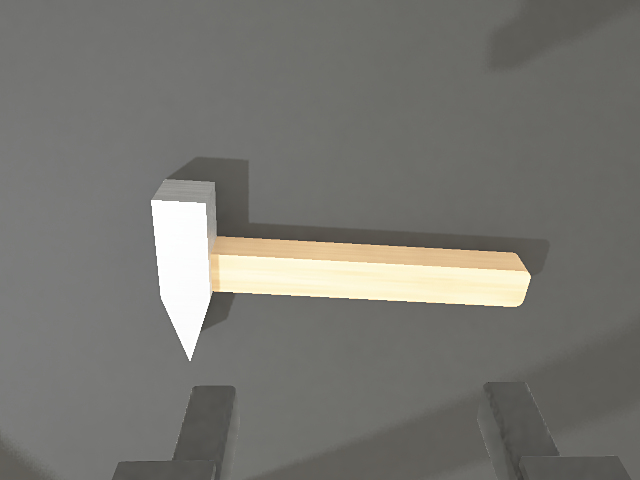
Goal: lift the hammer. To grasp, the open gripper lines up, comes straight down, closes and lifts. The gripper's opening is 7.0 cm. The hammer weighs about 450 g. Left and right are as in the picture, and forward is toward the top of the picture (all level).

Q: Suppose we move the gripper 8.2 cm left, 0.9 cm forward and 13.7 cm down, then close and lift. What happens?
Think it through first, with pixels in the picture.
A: Open fingertips: [111, 186] and [248, 185]
Their height above the table: 0.6 cm
Way in: clear.
The fingers overlap it by 2.0 cm from their tips.
Width at the pads: 2.5 cm
Once gripped, the pads press on it head-on.
Weight: about 450 g
Center of mass: [207, 261], 4.0 cm horizontally from the middle of where it's gripped
The pads can hold that.
Answer: It's held firmly, and lifts cleanly.

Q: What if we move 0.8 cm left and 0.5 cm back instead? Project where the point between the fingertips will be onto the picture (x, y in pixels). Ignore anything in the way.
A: [329, 414]

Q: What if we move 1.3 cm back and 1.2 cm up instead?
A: [359, 464]

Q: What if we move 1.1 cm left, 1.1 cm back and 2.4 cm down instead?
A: [321, 373]

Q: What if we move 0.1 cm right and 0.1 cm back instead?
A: [362, 403]

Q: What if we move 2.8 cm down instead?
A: [353, 338]
